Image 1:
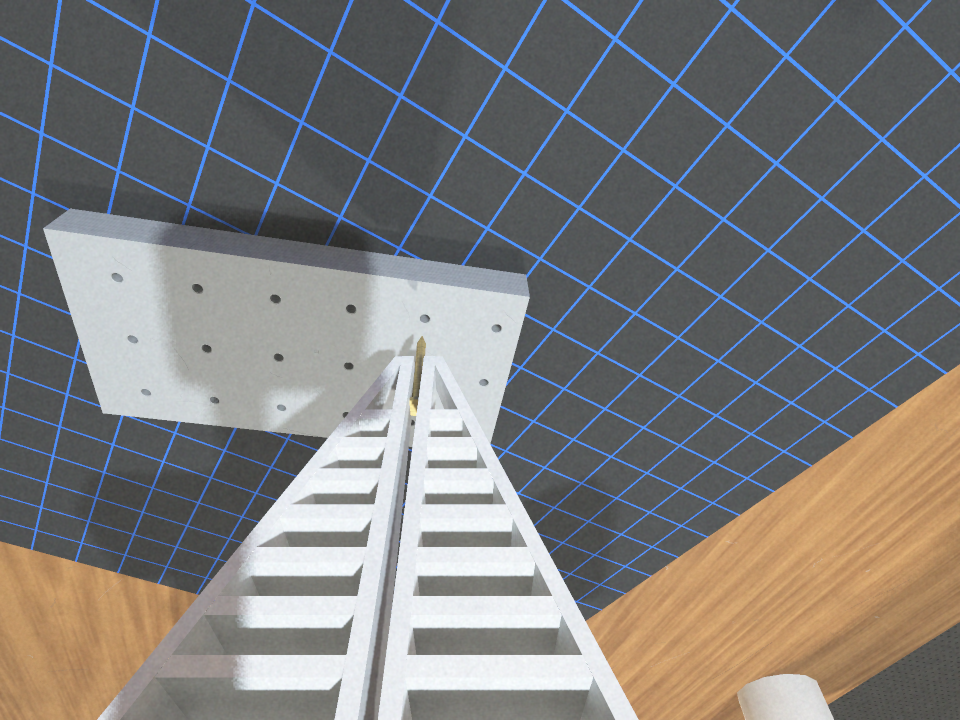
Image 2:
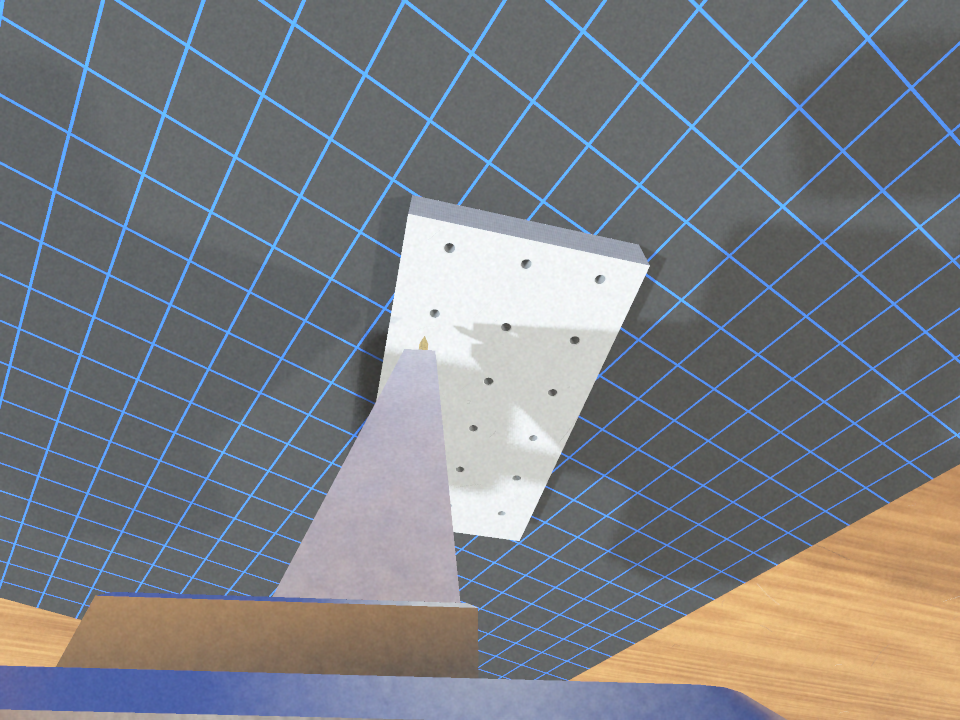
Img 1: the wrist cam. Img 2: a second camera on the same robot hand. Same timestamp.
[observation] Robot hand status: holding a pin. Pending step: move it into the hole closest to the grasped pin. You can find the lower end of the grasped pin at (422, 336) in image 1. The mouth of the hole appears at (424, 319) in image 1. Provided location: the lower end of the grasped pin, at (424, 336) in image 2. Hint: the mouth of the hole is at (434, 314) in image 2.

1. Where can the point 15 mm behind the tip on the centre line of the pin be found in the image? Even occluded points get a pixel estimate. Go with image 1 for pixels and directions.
(419, 372)
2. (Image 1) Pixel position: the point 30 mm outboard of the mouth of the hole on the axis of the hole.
(417, 389)
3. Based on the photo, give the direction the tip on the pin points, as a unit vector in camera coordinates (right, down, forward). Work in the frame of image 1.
[-0.02, -0.62, 0.79]
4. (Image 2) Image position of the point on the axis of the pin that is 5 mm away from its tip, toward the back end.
(423, 347)
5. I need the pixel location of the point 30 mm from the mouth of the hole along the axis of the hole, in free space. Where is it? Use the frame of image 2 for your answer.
(428, 382)
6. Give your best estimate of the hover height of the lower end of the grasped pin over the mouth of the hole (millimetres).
11.2 mm
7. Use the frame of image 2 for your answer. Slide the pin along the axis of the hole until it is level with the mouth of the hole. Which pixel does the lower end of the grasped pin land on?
(427, 313)
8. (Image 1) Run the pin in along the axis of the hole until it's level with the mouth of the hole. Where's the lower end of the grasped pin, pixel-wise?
(424, 312)
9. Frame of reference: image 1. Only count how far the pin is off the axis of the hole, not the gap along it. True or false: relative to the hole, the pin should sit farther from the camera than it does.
True
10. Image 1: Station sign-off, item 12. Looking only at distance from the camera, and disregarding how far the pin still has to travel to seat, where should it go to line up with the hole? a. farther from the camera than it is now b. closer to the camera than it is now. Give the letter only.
a
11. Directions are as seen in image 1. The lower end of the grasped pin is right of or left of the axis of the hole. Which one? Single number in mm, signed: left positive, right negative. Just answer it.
+0.2
